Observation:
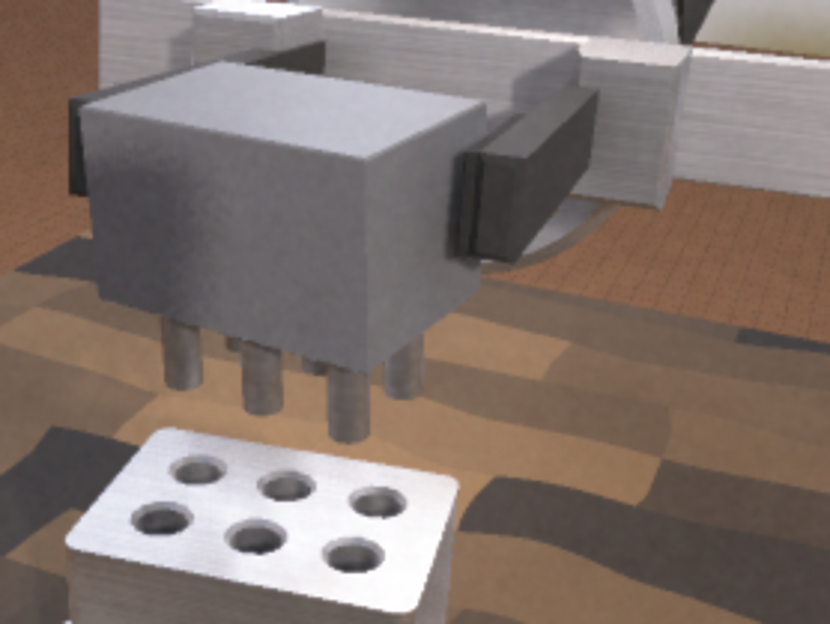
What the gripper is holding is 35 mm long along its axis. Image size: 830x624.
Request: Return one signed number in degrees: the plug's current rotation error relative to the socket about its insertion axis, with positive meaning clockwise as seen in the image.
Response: 18

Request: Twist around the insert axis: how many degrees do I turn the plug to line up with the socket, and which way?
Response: 18°, counterclockwise

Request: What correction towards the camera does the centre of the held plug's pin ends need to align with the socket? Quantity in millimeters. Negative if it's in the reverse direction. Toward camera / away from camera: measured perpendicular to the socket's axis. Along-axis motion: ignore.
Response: 4

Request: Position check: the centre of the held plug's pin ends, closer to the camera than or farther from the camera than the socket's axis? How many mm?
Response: 4 mm farther

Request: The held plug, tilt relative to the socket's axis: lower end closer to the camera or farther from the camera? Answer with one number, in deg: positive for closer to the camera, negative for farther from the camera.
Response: -1

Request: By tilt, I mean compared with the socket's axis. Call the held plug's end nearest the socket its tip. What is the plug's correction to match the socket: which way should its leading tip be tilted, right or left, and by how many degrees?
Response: Left, 3 degrees

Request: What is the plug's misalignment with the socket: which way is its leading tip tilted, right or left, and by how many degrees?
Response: Right, 3 degrees

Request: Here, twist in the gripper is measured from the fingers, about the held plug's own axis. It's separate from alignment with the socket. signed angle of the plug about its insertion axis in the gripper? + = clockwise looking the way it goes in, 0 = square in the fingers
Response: +14°

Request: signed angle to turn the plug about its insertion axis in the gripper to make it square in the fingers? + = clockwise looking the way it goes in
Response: -14°

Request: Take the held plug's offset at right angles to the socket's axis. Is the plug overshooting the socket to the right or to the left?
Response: right

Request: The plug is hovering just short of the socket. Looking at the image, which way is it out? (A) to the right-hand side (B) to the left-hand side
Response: A

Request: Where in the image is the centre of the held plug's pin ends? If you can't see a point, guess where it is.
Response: [292, 386]

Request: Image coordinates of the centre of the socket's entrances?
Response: [271, 510]

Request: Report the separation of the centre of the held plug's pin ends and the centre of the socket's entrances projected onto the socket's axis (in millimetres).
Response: 15

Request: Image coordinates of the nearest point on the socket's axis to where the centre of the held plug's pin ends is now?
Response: [274, 399]

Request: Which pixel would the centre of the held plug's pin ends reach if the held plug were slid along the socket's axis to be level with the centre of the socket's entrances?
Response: [289, 494]

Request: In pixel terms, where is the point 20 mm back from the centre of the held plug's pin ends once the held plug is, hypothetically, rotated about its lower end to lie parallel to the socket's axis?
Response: [297, 231]
